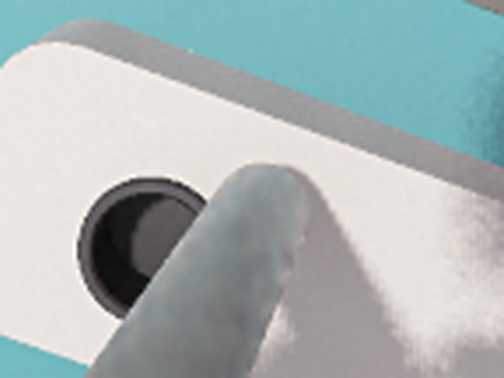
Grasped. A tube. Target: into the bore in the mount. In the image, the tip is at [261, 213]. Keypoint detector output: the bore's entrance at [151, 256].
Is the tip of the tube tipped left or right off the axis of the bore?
right
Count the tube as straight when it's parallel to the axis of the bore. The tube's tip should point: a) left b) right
a
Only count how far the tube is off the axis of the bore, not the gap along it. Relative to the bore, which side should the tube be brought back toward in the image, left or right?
Left
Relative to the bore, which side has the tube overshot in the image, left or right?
Right
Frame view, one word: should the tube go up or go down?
down
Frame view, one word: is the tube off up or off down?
up
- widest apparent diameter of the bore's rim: 120 px
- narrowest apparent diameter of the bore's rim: 115 px
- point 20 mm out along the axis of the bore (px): [134, 295]
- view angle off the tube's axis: 15°
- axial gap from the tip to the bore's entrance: 7 mm
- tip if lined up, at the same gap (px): [146, 268]
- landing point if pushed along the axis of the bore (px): [263, 202]
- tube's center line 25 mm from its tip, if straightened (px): [252, 260]
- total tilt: 5°
